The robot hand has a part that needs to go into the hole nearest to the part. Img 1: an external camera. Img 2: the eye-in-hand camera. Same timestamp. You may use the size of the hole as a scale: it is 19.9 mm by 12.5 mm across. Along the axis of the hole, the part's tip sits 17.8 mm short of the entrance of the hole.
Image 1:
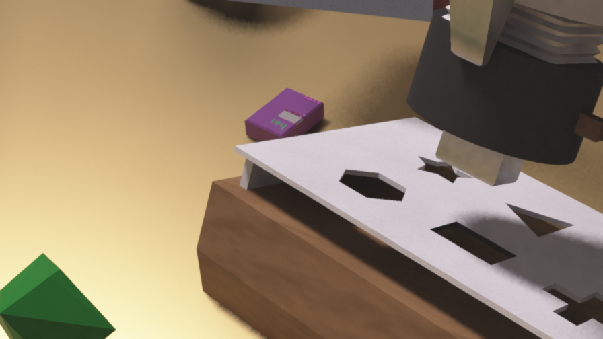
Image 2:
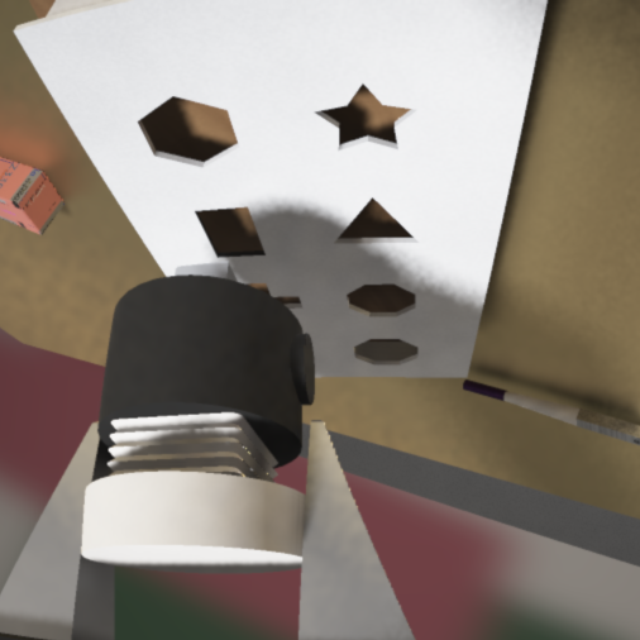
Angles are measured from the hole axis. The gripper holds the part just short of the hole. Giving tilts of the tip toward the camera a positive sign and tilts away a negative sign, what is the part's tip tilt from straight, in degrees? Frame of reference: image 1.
+3°

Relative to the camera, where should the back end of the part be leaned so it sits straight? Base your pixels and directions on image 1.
Toward the camera

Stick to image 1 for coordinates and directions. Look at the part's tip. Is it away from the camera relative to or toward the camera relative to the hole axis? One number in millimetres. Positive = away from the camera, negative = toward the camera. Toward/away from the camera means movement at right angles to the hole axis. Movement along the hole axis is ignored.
3.2

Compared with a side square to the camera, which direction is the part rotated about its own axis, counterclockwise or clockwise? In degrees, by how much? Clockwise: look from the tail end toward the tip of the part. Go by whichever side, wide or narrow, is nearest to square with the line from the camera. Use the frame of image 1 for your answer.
Clockwise, 28°
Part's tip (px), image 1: (475, 170)
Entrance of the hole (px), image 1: (473, 242)
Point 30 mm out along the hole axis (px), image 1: (509, 136)
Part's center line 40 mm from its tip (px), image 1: (525, 20)
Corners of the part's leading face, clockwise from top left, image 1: (436, 157), (459, 154), (514, 182), (492, 186)
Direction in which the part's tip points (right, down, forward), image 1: [-0.26, 0.91, 0.32]
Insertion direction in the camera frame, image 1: [-0.24, 0.90, 0.37]
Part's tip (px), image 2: (214, 285)
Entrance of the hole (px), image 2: (231, 233)
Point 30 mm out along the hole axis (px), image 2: (214, 349)
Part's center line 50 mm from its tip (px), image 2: (198, 521)
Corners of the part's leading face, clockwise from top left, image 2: (177, 266), (227, 260), (248, 303), (202, 307)
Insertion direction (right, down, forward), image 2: [0.01, -0.97, 0.26]
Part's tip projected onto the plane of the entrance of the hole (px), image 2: (225, 218)
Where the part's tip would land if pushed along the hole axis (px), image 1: (454, 231)
